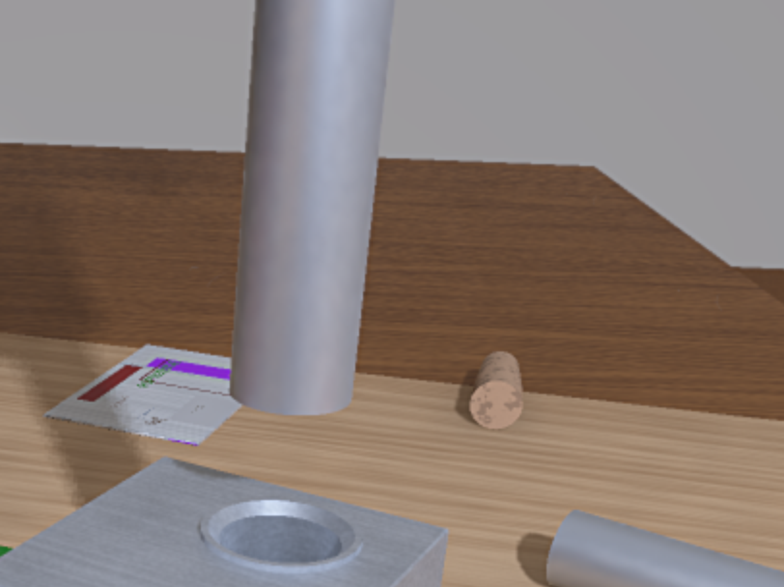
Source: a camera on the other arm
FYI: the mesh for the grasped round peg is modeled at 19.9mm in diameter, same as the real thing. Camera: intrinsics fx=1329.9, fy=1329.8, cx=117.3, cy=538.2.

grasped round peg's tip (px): [290, 394]
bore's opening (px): [281, 530]
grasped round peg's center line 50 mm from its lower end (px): [318, 70]
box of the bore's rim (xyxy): [220, 504, 343, 557]
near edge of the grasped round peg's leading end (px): [288, 415]
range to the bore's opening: 22.9 cm
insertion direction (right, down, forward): [-0.03, 0.90, 0.43]
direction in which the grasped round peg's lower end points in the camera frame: [-0.03, 0.90, 0.43]
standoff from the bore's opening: 24.5 mm
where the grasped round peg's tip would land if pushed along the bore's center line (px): [278, 530]
